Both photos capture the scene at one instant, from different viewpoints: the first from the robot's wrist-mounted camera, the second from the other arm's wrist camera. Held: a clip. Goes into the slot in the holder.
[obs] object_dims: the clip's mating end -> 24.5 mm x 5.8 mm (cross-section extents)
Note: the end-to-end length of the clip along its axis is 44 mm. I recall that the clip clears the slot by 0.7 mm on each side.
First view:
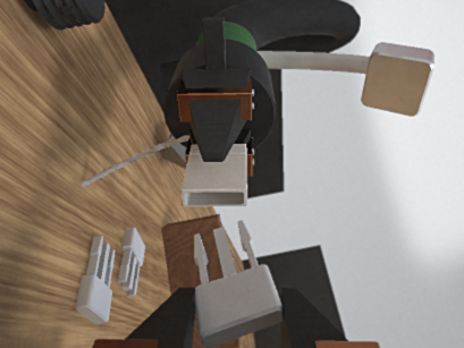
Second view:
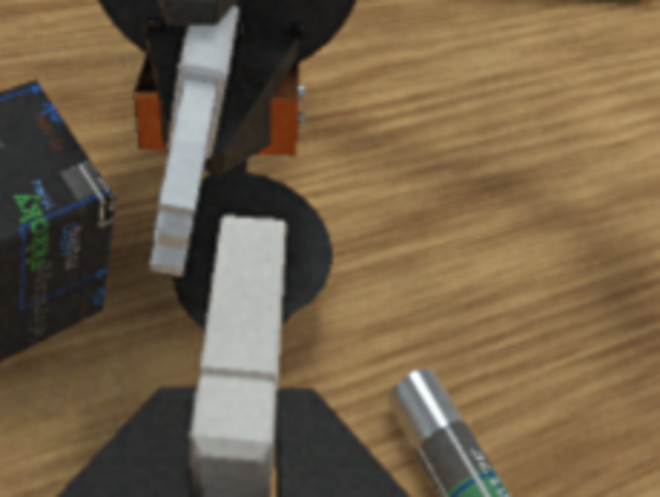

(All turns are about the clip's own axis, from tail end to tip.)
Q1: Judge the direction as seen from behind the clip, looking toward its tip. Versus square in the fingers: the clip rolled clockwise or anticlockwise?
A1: anticlockwise

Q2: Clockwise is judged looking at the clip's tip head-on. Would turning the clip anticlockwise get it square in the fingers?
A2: yes

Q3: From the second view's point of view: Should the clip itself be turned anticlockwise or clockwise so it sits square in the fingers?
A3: anticlockwise

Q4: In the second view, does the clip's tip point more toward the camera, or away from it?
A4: toward

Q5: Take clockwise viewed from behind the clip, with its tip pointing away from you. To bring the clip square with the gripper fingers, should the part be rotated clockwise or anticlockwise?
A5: clockwise
